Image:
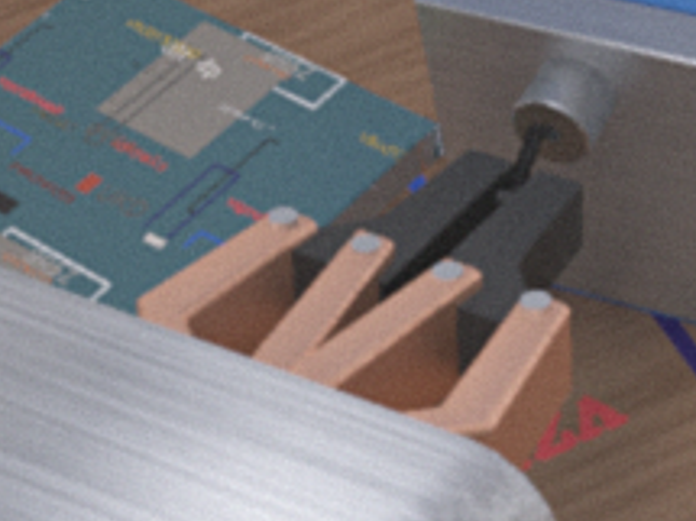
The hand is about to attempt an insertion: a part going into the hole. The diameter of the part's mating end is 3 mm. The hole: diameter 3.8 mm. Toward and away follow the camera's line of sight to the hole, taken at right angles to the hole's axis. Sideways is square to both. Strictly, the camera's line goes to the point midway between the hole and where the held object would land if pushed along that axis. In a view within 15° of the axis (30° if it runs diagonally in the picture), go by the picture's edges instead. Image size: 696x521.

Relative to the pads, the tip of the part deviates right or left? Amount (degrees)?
left, 11 degrees
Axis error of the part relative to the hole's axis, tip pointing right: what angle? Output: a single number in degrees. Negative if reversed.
-9
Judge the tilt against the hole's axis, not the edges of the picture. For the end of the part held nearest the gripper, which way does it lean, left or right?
right
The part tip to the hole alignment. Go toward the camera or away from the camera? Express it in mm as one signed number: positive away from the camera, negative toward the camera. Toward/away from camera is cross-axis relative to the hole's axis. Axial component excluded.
3.5
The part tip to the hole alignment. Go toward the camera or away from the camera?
away
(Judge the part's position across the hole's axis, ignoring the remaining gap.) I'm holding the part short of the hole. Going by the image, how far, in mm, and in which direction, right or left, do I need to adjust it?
1.9 mm, right
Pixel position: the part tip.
(537, 128)
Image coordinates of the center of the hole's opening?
(549, 133)
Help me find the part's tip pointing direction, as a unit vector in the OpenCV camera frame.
[0.28, -0.75, 0.60]
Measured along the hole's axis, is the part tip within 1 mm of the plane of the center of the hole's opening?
no
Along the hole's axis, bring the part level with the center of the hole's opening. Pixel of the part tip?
(546, 115)
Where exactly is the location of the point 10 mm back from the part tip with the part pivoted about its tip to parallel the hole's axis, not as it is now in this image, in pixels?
(511, 170)
